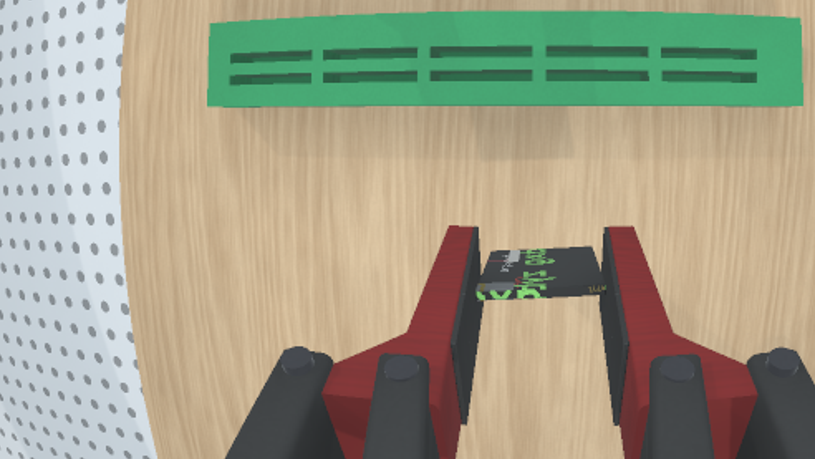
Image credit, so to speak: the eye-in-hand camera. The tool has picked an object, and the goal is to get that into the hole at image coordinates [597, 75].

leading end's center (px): (541, 252)
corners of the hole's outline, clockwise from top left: (545, 69), (648, 70), (648, 81), (545, 80)
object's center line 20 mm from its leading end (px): (541, 275)
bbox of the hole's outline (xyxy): [545, 69, 648, 81]
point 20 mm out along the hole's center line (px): (606, 68)
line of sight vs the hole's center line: 7°
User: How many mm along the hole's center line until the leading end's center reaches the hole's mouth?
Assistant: Can't tell exactly from nearly end-on: roughly 0 to 9 mm. A look from the side would settle it.
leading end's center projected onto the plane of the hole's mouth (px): (541, 251)
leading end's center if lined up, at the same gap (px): (598, 75)
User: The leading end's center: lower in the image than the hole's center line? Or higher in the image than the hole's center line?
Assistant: lower
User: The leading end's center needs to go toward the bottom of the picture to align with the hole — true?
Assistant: no
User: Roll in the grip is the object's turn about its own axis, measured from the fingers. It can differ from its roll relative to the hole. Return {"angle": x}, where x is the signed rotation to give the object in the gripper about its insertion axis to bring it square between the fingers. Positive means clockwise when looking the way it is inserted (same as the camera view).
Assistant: {"angle": 3}
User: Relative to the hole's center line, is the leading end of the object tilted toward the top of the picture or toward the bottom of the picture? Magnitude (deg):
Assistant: 0°
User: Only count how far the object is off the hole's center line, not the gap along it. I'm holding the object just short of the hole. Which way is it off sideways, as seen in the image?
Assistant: Left.
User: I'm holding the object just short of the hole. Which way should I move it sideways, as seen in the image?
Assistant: Right.
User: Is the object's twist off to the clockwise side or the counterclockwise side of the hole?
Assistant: counterclockwise
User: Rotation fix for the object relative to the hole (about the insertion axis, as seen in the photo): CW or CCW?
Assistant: CW
